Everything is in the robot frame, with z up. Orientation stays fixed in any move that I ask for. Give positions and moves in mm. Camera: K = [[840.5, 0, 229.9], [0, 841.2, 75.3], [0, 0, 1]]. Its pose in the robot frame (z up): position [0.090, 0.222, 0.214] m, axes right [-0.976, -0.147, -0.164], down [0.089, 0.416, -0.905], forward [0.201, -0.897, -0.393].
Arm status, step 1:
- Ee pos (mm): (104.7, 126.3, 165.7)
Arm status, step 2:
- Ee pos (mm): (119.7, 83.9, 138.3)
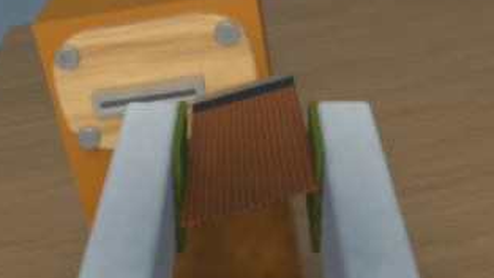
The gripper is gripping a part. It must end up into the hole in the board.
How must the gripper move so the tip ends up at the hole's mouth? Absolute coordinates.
(145.6, 76.4, 133.4)
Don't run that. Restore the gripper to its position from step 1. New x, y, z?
(104.7, 126.3, 165.7)
